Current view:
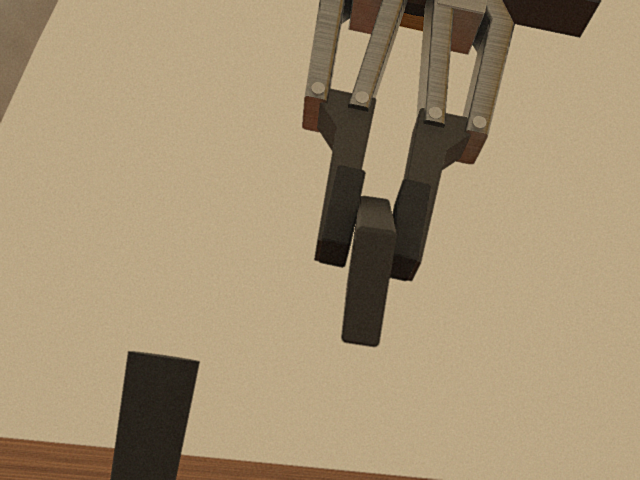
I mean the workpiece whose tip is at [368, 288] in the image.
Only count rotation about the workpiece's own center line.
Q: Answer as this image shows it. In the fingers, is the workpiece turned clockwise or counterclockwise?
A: counterclockwise

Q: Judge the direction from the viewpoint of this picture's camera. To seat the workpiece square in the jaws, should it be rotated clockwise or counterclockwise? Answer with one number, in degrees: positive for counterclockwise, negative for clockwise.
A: -4
